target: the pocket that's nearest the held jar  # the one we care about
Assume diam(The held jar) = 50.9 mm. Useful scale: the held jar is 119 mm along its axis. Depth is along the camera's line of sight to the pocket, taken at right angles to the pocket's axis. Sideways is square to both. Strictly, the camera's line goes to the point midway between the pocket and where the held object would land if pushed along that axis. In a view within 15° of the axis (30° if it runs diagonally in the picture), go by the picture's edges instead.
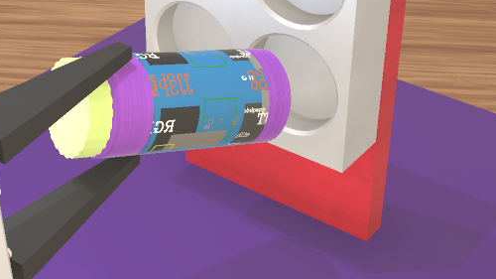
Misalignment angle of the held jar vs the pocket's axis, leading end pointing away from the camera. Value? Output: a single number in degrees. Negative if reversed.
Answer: -3

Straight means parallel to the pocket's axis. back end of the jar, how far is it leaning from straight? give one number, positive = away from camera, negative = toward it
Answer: +3°

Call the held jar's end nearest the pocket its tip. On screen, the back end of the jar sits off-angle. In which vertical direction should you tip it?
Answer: Down

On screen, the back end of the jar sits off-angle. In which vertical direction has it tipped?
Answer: Up

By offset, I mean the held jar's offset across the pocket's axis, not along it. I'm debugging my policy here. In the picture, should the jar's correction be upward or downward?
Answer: Downward

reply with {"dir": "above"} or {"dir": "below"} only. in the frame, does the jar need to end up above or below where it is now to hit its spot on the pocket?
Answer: {"dir": "below"}

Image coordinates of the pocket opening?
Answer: [288, 85]

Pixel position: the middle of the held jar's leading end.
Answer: [263, 95]

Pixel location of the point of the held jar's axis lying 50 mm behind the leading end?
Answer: [186, 100]

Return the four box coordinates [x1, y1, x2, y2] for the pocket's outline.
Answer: [245, 36, 334, 132]

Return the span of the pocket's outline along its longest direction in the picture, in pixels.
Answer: 106 px

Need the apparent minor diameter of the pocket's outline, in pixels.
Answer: 77 px

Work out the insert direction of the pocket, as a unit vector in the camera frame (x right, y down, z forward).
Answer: [0.64, -0.40, 0.66]

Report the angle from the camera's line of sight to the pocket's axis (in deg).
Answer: 43°

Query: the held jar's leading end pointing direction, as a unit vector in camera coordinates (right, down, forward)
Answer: [0.85, -0.04, 0.53]

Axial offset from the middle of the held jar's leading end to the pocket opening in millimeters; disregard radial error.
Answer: 22 mm

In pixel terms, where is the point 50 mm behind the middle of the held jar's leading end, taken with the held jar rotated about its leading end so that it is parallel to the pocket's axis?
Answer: [208, 136]

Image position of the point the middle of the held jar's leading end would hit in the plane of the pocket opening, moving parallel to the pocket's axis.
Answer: [285, 78]
